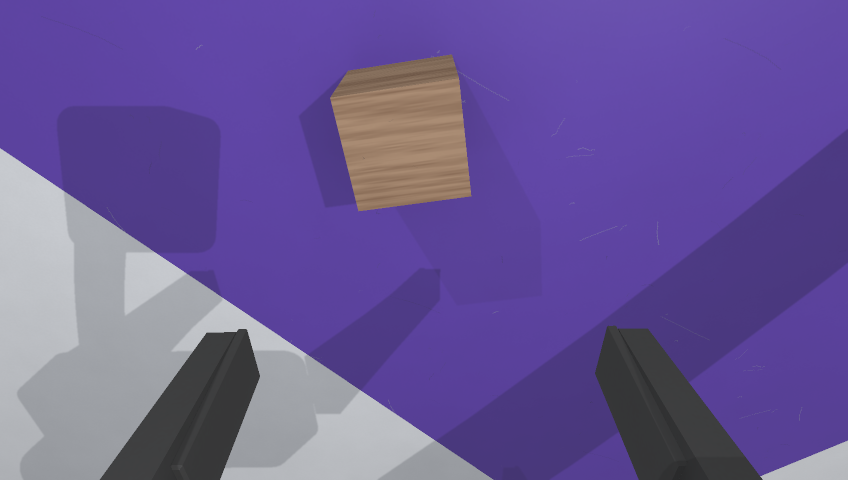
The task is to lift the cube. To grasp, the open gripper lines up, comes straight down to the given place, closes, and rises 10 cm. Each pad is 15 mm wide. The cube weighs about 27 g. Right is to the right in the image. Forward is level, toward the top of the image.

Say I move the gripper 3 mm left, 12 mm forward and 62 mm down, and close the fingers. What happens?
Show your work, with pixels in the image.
Open fingertips: (296, 190) and (536, 187)
Their height above the table: 25 mm
Way in: clear.
The fingers overlap it by 10 mm from their tips.
Width at the pads: 36 mm
Once gripped, the pads press on it about 5° from head-on.
Weight: about 27 g
Center of mass: (406, 130), 16 mm horizontally from the middle of where it's gripped
The pads can hold that.
Answer: It's held firmly, and lifts cleanly.
